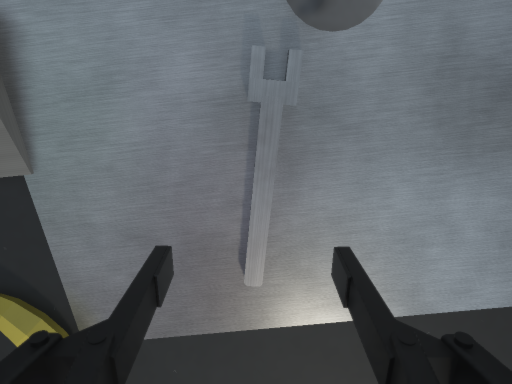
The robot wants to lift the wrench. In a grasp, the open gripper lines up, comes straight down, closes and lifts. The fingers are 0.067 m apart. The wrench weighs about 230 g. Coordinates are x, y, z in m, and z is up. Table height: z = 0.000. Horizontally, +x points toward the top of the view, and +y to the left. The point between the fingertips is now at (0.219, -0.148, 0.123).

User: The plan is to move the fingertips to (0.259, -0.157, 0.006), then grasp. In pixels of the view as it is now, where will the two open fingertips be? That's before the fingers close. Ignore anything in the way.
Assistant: (217, 122) and (312, 123)

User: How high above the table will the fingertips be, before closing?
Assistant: 0.006 m

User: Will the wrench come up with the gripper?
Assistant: Yes.
